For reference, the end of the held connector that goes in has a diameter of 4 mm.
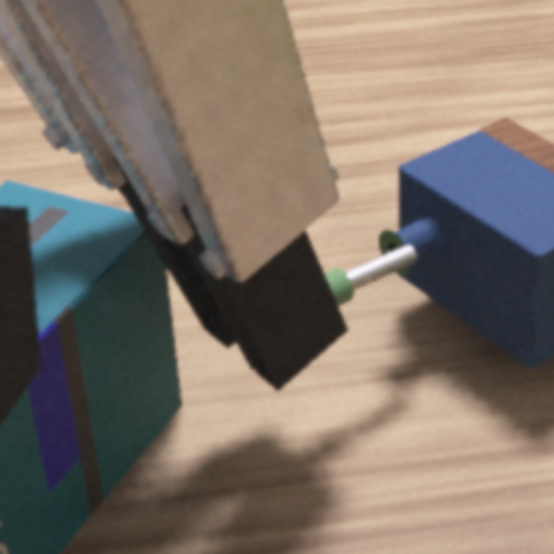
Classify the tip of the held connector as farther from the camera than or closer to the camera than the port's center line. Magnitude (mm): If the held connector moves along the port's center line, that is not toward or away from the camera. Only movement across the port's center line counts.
6.3 mm closer
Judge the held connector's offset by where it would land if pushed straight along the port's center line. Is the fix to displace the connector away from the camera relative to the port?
Yes
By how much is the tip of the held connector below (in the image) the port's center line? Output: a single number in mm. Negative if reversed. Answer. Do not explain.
+1.8
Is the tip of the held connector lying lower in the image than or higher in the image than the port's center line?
Lower
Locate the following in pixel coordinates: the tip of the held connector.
x=412, y=253
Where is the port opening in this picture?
x=394, y=252
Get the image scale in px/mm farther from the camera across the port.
2.5
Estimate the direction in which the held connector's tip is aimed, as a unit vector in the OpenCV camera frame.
[0.75, -0.34, 0.56]
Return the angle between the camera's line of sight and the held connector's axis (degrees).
56.0
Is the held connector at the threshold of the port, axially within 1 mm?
Yes
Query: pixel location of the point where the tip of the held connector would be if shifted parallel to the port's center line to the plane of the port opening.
x=412, y=253
